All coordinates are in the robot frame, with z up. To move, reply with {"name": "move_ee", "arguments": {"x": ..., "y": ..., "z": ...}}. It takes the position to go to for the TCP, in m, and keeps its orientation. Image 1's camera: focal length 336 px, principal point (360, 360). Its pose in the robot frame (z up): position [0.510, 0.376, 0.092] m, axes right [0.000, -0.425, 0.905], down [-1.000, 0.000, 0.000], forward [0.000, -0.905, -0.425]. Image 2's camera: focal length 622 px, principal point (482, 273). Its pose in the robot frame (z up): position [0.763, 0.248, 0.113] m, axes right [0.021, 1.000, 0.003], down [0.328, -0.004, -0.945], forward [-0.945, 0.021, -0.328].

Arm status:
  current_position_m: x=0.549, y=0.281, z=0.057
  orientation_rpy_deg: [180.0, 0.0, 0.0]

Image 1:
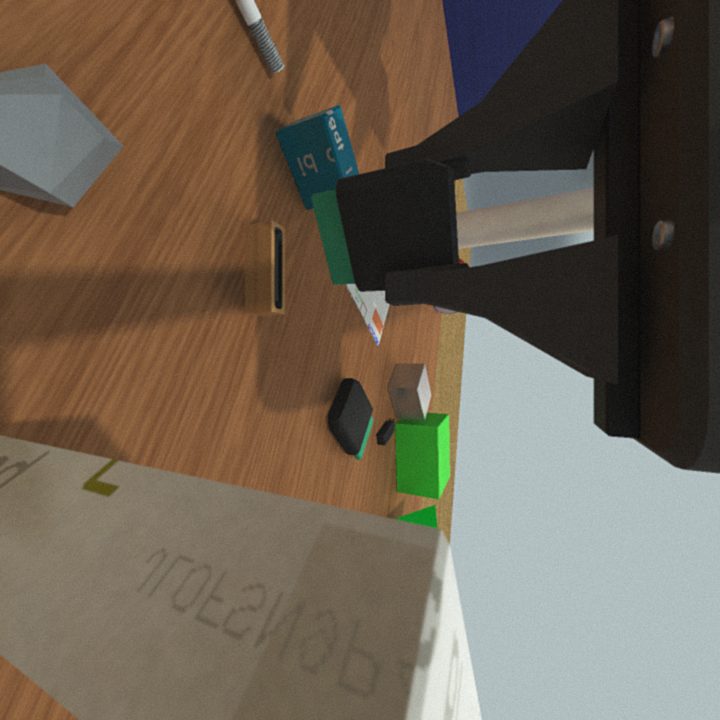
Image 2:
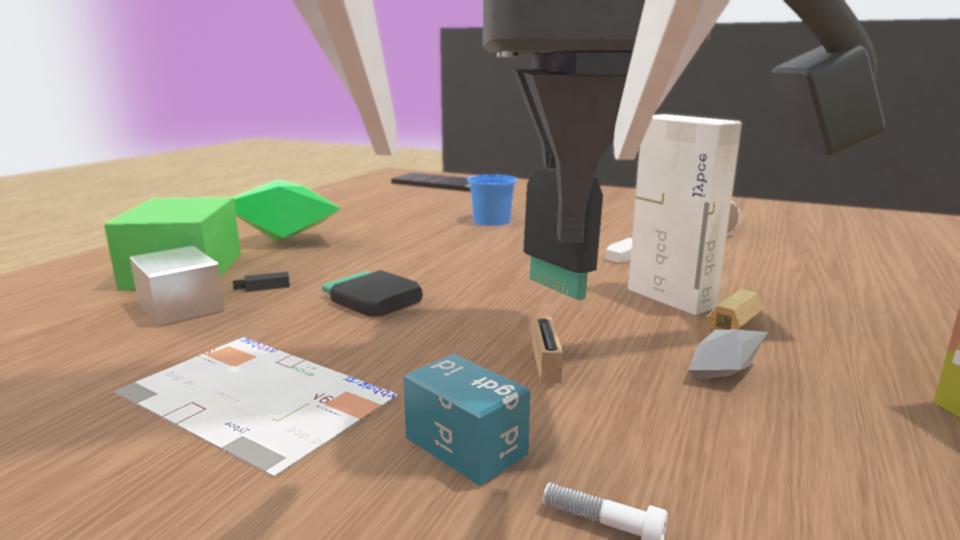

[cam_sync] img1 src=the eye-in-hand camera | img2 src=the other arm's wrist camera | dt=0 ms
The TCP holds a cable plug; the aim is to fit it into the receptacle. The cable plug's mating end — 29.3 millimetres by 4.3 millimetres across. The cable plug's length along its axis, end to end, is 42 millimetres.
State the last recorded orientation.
[180.0, 0.0, 0.0]

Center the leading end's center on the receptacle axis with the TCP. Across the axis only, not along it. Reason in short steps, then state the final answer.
Now at x=0.549, y=0.281, z=0.057
Move by x=-0.006, y=-0.002, z=0.000
x: 0.549 - 0.006 = 0.543
y: 0.281 - 0.002 = 0.279
z: 0.057 + 0.000 = 0.057
So: {"name": "move_ee", "arguments": {"x": 0.543, "y": 0.279, "z": 0.057}}

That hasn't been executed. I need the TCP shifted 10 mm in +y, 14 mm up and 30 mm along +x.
{"name": "move_ee", "arguments": {"x": 0.579, "y": 0.291, "z": 0.071}}
